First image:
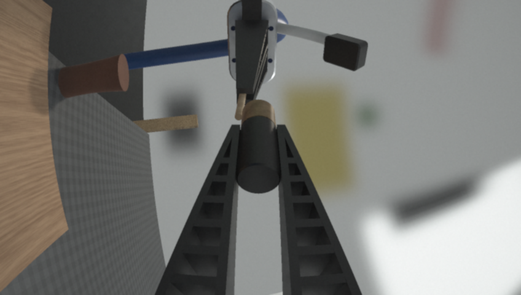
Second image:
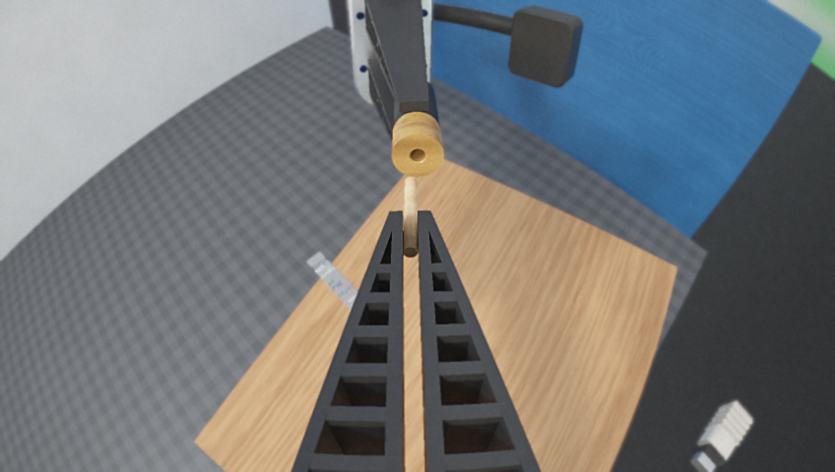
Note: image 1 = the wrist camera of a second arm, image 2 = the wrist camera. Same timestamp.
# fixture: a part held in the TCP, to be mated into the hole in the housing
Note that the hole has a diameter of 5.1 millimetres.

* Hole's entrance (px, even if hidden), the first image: (258, 113)
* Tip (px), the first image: (238, 117)
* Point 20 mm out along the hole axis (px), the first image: (258, 95)
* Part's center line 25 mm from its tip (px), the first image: (242, 95)
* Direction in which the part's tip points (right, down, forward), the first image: [-0.03, 0.60, -0.80]
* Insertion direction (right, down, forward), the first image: [0.00, 0.62, -0.78]
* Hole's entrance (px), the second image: (417, 156)
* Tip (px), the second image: (411, 182)
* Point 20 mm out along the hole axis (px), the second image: (419, 193)
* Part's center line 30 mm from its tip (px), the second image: (410, 241)
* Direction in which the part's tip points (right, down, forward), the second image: [0.00, -0.66, 0.75]
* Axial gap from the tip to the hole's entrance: 0.0002 m
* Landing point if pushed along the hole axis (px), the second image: (411, 181)
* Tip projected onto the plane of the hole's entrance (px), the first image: (238, 117)

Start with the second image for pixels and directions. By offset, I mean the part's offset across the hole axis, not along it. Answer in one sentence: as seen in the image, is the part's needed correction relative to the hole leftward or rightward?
Its needed correction is rightward.

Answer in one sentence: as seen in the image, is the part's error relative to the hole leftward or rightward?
Its error is leftward.

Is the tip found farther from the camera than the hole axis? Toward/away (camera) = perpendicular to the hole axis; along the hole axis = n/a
Yes

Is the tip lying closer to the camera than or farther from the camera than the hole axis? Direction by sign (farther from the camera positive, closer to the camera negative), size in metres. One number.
+0.0106

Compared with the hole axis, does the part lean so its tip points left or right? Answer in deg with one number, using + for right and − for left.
+1

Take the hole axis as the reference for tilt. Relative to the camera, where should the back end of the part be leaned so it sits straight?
Away from the camera

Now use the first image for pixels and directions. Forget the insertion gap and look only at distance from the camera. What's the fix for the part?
Move it toward the camera.

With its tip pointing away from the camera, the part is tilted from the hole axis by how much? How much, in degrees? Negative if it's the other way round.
-1
